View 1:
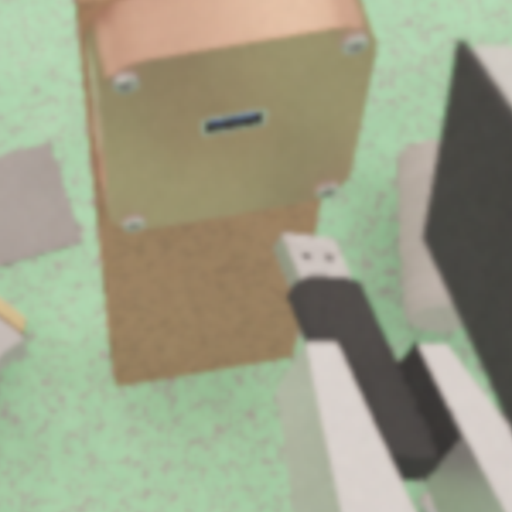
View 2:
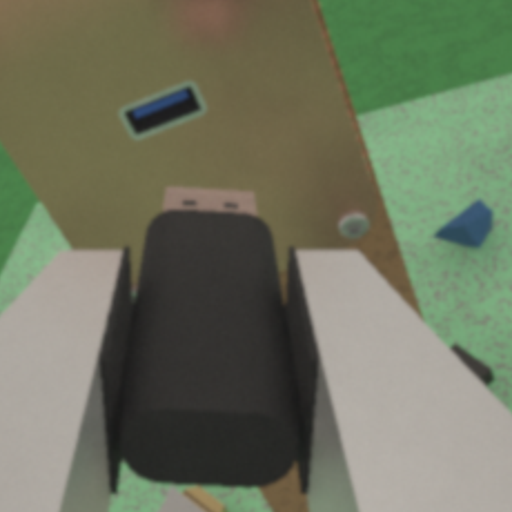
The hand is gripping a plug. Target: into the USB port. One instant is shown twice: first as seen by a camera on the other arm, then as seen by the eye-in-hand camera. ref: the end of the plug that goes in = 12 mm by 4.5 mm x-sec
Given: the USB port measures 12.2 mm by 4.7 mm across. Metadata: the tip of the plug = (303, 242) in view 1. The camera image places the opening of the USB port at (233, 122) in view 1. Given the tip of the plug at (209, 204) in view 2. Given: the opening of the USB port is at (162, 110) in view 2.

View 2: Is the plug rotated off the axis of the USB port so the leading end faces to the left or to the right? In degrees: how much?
right, 1°
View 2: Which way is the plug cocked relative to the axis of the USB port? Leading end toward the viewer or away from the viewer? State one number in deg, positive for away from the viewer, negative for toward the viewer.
11
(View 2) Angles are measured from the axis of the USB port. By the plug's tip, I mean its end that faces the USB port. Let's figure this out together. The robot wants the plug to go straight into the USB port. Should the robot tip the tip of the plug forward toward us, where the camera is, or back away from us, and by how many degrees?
Forward toward us, 11 degrees.
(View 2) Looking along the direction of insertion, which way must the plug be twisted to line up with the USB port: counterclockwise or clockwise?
counterclockwise
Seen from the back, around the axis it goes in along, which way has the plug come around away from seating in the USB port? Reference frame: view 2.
Clockwise
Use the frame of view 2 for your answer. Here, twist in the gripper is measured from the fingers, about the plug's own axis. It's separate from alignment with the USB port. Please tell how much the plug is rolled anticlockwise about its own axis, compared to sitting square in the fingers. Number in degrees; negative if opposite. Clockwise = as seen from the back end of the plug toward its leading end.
-4
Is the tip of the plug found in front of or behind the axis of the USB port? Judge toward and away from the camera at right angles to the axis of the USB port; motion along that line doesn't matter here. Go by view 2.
in front
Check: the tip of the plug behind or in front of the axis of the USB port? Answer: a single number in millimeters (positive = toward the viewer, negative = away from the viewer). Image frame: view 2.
1.5
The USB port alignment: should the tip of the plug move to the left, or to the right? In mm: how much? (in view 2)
left, 7.4 mm
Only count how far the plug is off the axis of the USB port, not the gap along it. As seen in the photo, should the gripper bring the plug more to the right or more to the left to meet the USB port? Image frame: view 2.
It should bring it more to the left.
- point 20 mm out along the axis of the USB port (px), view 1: (256, 203)
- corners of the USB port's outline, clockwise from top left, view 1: (205, 121), (263, 111), (262, 123), (204, 133)
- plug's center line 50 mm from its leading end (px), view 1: (398, 459)
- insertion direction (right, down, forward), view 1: [-0.14, -0.83, 0.54]
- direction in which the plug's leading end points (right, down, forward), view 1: [-0.19, -0.70, 0.69]
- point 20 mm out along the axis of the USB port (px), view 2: (157, 175)
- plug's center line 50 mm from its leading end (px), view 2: (209, 433)
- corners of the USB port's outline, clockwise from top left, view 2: (123, 112), (190, 85), (202, 109), (135, 135)
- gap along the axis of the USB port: 29.4 mm
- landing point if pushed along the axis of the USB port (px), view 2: (207, 104)
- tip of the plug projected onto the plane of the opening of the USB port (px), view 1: (268, 121)
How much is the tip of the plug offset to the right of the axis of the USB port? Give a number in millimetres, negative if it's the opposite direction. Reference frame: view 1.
6.8
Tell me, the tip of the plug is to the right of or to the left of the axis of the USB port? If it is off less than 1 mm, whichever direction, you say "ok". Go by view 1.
right
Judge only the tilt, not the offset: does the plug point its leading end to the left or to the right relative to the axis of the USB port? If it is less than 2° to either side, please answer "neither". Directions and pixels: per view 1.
left
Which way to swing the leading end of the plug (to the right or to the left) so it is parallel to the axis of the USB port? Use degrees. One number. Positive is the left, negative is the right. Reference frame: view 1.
-6
